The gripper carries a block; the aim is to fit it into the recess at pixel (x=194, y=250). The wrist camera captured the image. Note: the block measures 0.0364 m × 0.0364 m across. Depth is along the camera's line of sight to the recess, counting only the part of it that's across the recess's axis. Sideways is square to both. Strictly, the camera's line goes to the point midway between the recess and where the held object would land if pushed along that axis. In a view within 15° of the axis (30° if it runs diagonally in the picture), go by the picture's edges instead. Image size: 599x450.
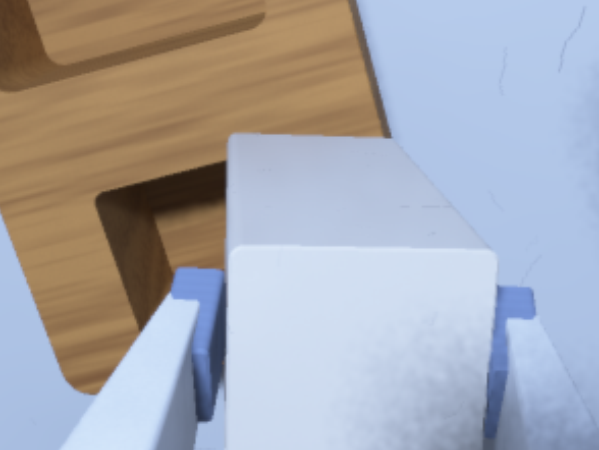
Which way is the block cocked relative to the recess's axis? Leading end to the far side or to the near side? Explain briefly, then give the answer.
Leading end at (310, 218)
50 mm back along its center line: (332, 288)
If it were straight, that would be at (293, 301)
The difference has a component of 24.4 px to the near side
At about 5.44 px/mm, that's 24.4 / 5.44 = 4.5 mm
Its tail end leans asin(4.5 / 50) = 5° that way, so its leading end points to the far side
Answer: Far side

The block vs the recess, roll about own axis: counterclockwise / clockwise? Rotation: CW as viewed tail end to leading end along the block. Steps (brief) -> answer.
Across its leading end, its midline runs from (228, 216) to (391, 219)
Matched to the recess, that would run from (231, 241) to (388, 195)
So it's rolled about 18° clockwise
Answer: Clockwise

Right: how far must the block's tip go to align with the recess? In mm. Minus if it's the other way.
-21.8

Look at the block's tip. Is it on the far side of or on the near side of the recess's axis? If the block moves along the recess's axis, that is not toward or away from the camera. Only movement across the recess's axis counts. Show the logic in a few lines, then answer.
Leading end at (310, 218), recess at (194, 250)
Gap along the axis ≈ 14.8 mm
Pushed straight in, it lands at (314, 199)
Its miss has a component of 89.7 px to the near side
Scale that way ≈ 4.08 px/mm
Offset = 89.7 / 4.08 = 22.0 mm
Answer: Near side

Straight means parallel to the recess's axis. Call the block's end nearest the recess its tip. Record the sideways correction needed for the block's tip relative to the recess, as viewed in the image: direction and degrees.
Right, 6°

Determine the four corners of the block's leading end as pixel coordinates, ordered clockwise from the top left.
(229, 134), (396, 139), (386, 296), (226, 294)

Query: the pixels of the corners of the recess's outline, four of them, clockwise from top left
(91, 194), (248, 154), (294, 304), (143, 341)

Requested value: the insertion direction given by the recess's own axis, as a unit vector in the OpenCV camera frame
[0.01, -0.31, 0.95]

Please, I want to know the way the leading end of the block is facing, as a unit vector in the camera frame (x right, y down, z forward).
[-0.13, -0.26, 0.96]
